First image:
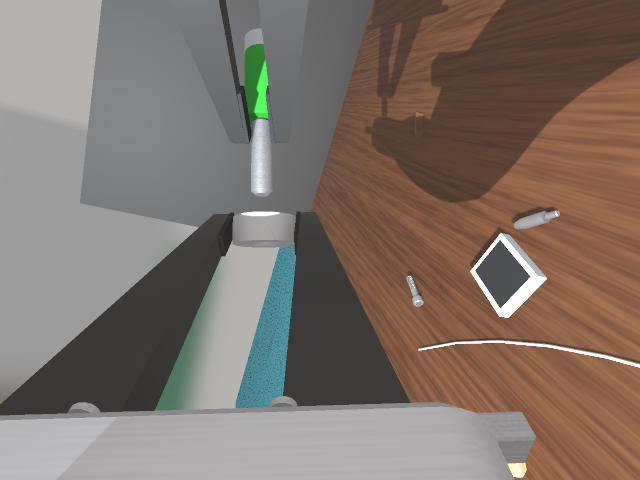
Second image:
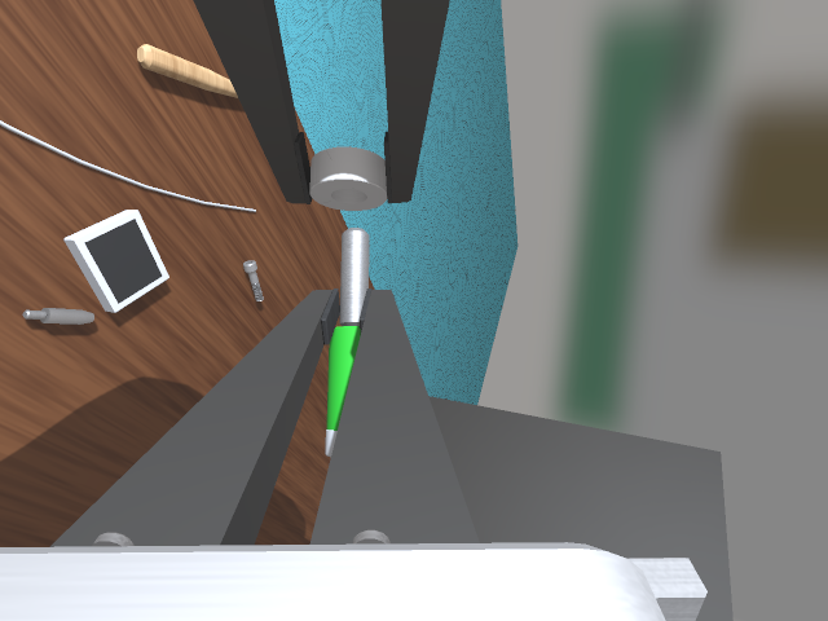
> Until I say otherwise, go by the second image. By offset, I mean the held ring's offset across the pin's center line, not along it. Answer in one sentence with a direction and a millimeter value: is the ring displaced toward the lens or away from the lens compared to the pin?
It is displaced 3.5 mm toward the lens.

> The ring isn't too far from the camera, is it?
No, it isn't.

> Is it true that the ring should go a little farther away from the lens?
Yes

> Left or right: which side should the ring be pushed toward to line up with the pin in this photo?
right

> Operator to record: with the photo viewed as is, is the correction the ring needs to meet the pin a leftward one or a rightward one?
Rightward
